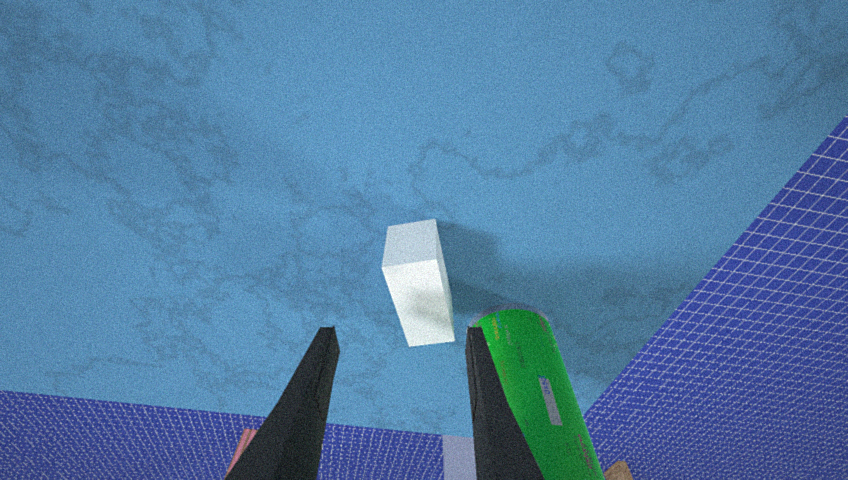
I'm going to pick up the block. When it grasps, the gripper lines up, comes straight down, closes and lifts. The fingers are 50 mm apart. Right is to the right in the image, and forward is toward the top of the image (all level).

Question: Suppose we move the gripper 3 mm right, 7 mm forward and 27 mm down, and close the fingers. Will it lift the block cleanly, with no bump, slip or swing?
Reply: No.
